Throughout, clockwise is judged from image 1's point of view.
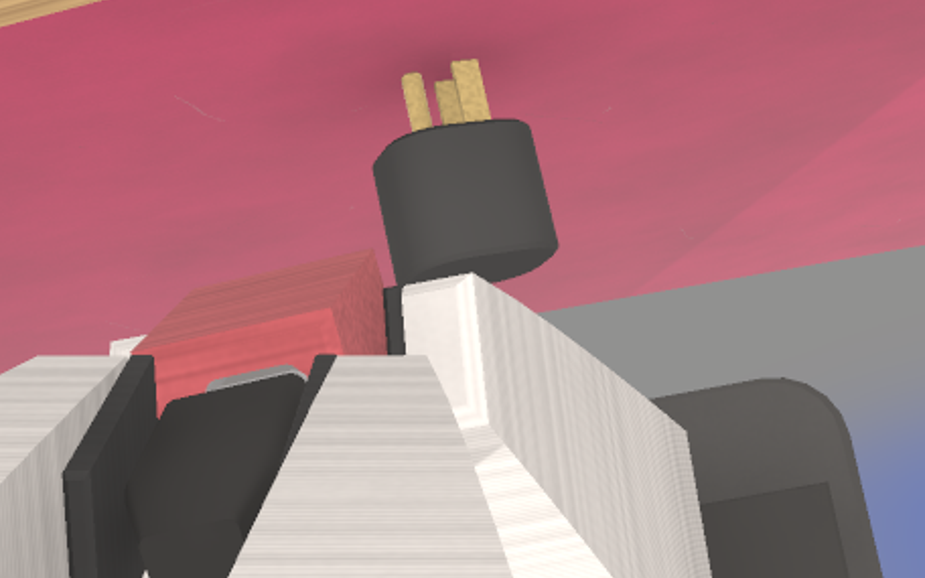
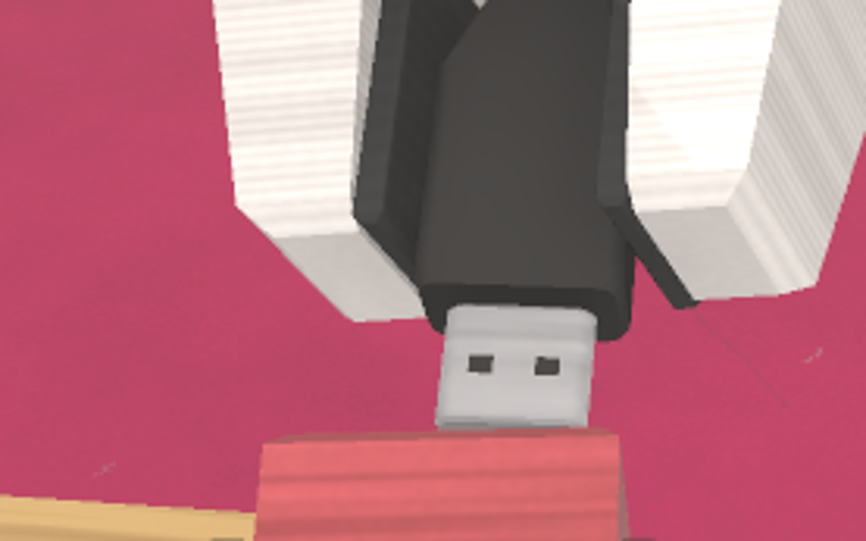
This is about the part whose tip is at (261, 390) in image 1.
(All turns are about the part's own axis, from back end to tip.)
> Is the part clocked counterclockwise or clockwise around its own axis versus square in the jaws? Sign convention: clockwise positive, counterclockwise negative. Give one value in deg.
-14
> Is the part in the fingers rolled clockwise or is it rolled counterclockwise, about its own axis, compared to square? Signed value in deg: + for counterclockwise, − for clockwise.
14
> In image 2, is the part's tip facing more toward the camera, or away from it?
toward
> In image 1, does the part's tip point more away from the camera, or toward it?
away
